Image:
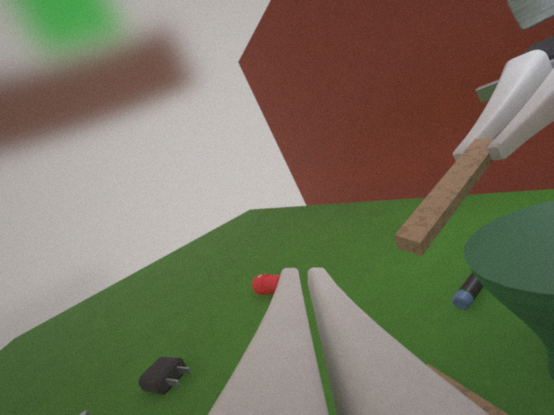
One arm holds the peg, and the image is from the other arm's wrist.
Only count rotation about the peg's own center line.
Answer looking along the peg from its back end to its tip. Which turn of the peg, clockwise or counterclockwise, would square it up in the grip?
Clockwise
